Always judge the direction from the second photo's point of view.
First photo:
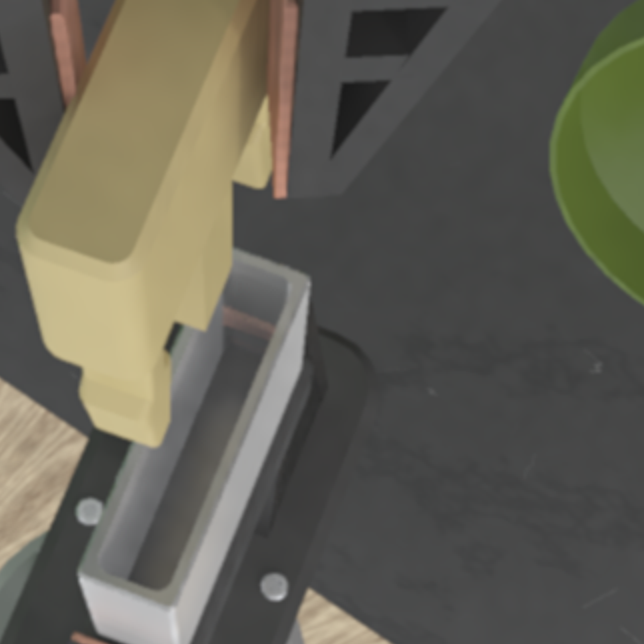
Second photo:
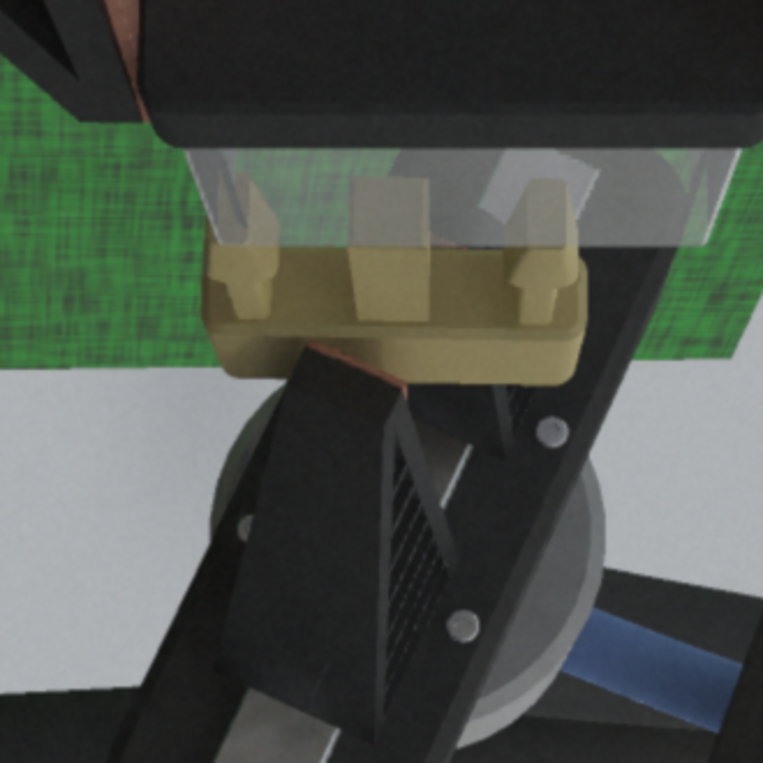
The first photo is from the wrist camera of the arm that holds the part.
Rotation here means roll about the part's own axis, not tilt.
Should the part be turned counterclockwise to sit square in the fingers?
no
